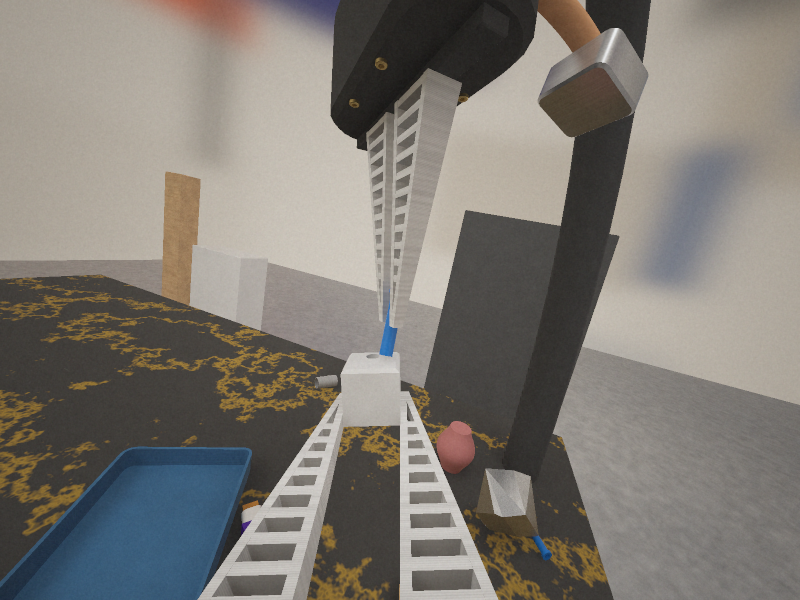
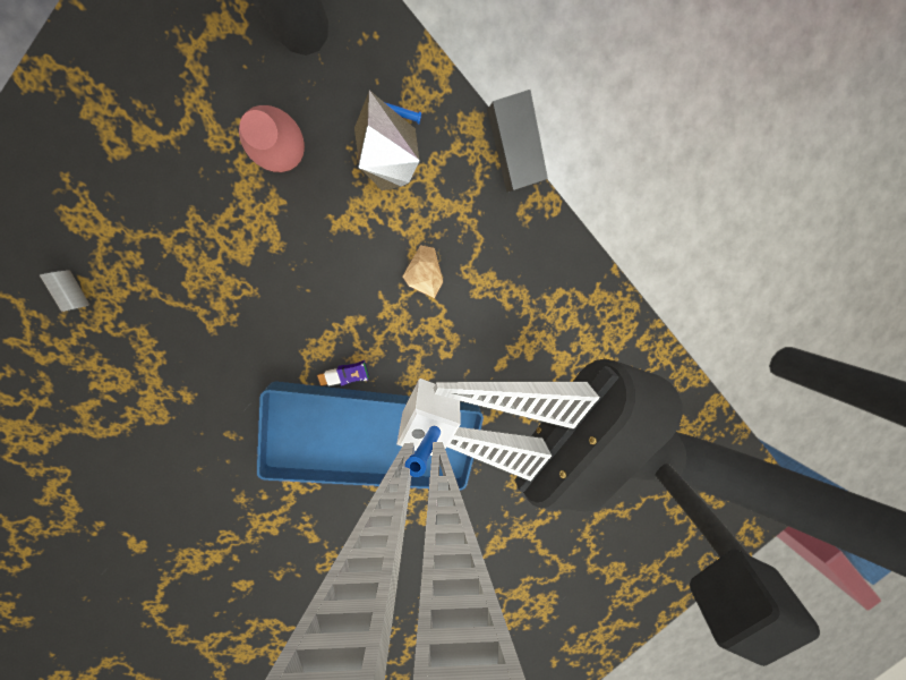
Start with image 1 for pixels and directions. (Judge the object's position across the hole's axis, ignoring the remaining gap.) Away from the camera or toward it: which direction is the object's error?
Toward the camera.
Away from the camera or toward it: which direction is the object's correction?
Away from the camera.
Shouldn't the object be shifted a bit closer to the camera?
No
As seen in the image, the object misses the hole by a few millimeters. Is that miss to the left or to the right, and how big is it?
To the right, 6 mm
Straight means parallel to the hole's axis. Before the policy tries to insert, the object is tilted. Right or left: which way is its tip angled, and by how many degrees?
Left, 14 degrees
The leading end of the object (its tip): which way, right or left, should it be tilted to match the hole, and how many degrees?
Right, 14°
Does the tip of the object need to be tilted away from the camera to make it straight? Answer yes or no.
yes
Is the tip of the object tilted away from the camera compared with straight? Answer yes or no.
no
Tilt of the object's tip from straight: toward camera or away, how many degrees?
Toward, 17°
